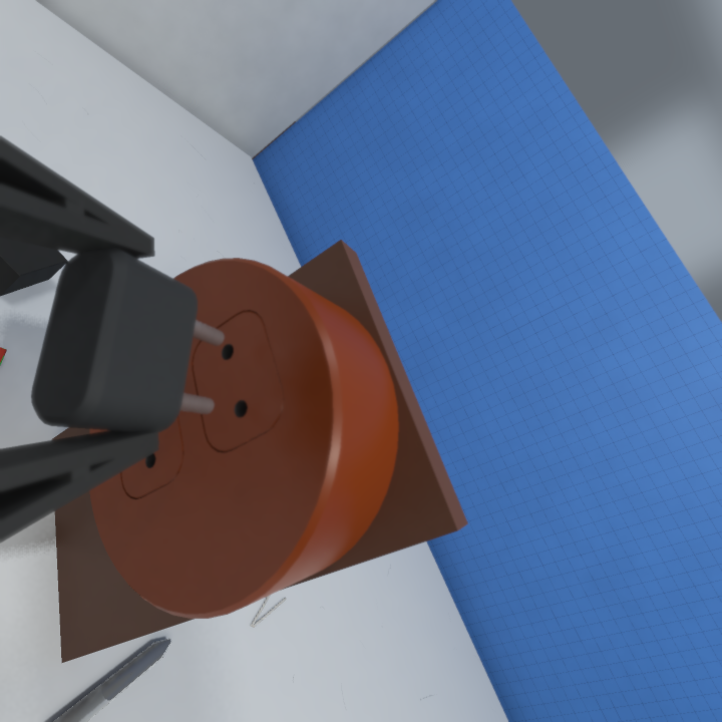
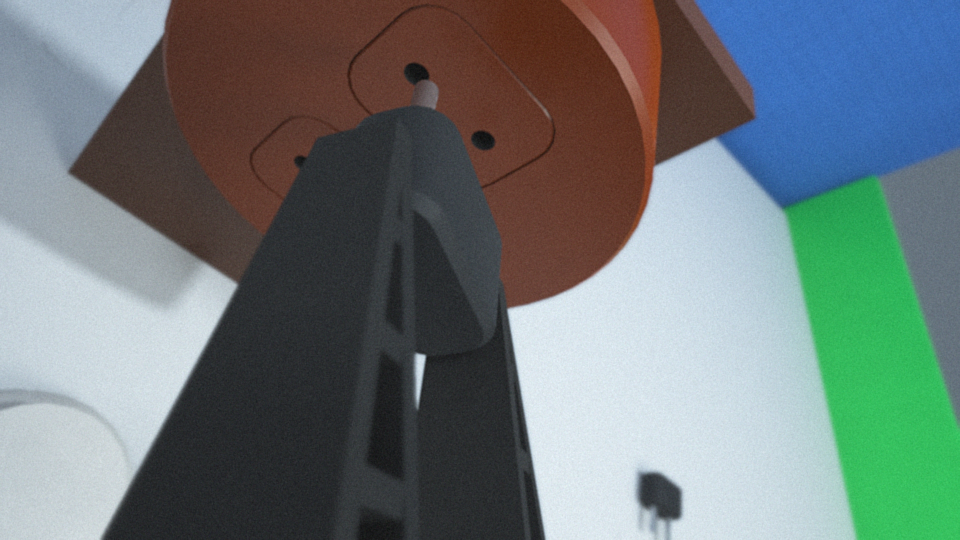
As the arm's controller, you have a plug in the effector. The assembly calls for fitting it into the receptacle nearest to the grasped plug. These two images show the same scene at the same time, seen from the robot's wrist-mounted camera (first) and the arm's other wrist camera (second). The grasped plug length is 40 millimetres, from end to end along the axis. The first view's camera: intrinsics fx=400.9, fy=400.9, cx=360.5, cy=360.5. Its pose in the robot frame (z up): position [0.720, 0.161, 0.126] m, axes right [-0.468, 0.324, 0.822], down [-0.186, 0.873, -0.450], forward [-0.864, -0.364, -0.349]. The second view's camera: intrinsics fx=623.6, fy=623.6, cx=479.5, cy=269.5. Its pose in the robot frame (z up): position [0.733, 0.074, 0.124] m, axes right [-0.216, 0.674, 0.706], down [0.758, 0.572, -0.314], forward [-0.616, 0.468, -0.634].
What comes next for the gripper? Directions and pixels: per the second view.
Swing the plug's rear end 6 degrees left and 7 degrees away from the camera, pivoting on its tip. Twist it 25 degrees counterclockwise, as seen from its rear end. Shift the plug 0.7 mm left and 1.5 mm away from the camera. Then slide it straight in.
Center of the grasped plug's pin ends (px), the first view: (213, 371)
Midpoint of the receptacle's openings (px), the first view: (233, 379)
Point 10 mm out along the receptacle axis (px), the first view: (207, 374)
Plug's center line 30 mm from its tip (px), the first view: (118, 343)
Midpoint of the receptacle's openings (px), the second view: (451, 108)
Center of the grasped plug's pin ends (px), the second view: (444, 133)
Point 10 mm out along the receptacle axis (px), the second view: (438, 140)
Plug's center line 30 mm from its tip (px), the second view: (422, 243)
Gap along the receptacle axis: 9.1 mm
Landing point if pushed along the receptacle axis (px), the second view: (456, 104)
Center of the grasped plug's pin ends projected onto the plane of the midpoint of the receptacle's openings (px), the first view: (237, 376)
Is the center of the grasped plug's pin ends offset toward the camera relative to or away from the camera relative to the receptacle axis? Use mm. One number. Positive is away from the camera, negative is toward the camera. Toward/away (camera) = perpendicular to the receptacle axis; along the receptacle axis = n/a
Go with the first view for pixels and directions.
-1.3
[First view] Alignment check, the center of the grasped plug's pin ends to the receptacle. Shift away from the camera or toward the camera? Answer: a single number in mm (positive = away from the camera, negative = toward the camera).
1.3
